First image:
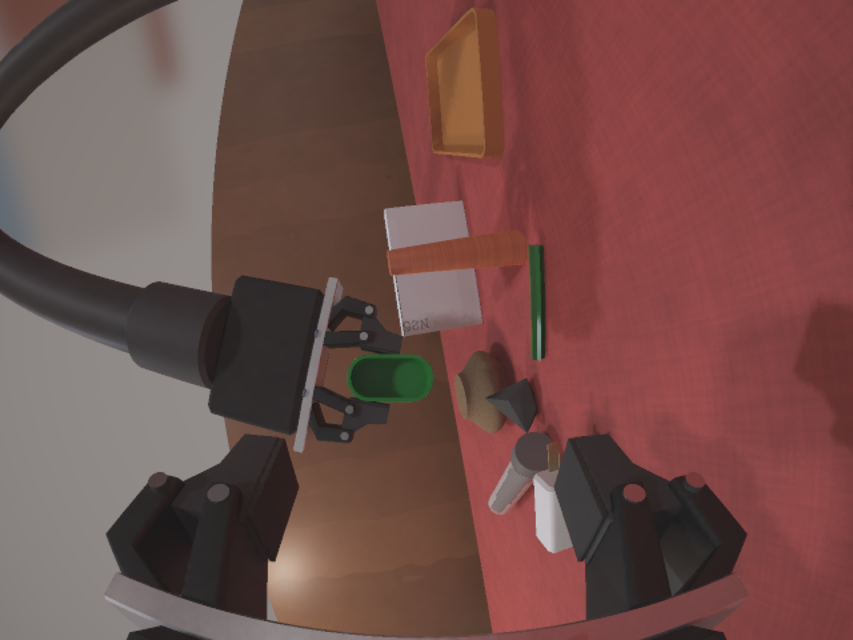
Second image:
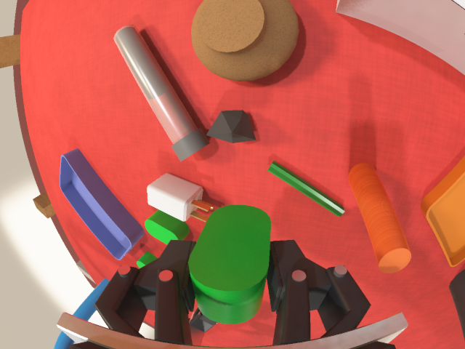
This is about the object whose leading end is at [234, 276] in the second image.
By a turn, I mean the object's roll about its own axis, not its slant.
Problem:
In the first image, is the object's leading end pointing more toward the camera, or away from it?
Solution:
toward
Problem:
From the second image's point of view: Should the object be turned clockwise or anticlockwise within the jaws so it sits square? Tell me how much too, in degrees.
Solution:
anticlockwise, 11°
